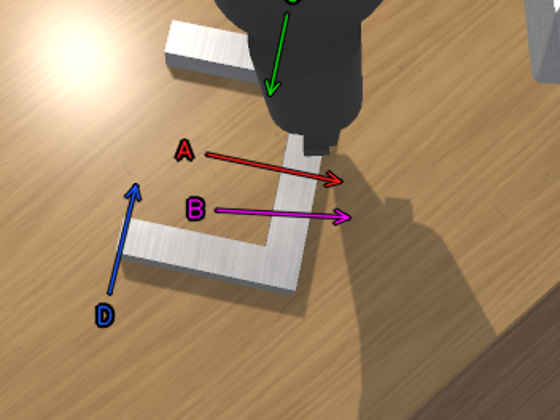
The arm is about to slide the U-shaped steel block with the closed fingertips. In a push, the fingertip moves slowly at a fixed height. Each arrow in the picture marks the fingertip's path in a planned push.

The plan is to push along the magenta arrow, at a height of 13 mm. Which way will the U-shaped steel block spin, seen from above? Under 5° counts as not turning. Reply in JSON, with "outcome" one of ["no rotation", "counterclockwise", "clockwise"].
{"outcome": "counterclockwise"}
